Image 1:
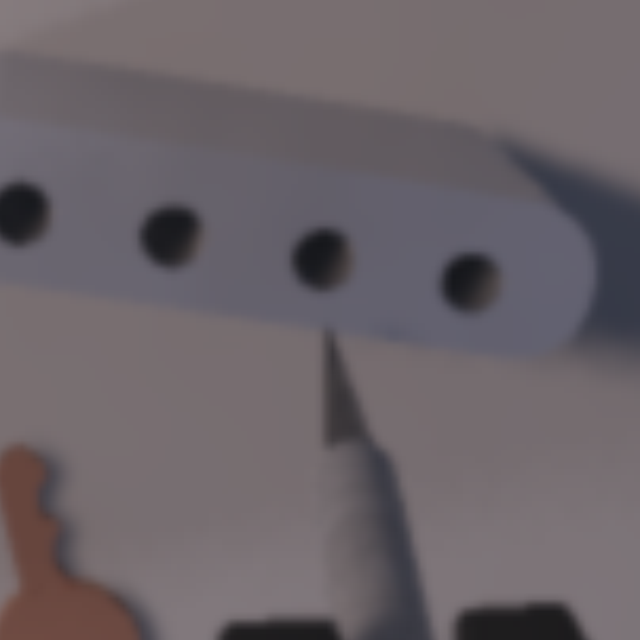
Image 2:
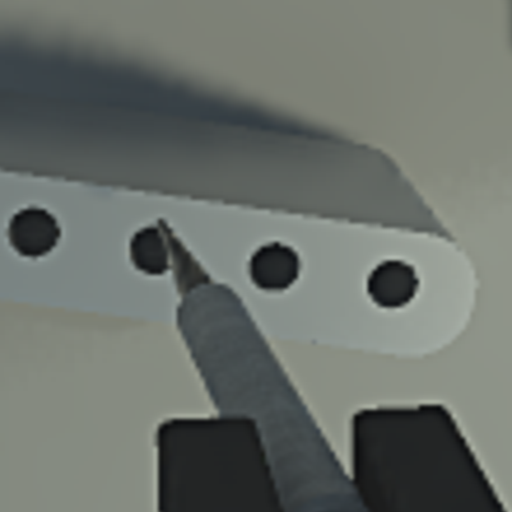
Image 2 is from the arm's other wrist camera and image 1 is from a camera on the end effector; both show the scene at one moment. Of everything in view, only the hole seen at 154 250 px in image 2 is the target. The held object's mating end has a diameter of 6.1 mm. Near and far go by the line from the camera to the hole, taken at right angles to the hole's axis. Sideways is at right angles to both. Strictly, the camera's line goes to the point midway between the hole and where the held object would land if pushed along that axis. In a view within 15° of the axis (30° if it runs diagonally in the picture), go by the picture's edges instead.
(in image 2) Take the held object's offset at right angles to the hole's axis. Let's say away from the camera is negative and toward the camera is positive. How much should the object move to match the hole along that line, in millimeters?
-6.9 mm

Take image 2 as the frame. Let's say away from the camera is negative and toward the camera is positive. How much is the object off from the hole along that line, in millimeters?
+6.9 mm

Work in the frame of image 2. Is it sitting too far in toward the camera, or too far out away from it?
Too far in toward the camera

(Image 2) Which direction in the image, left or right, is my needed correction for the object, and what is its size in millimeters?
Left, 1.9 mm

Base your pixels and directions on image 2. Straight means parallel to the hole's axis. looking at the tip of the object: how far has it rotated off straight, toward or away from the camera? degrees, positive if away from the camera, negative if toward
+2°

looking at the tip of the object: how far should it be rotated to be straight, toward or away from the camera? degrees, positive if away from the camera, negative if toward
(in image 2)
-2°

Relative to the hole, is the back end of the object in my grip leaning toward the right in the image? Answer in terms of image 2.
Yes
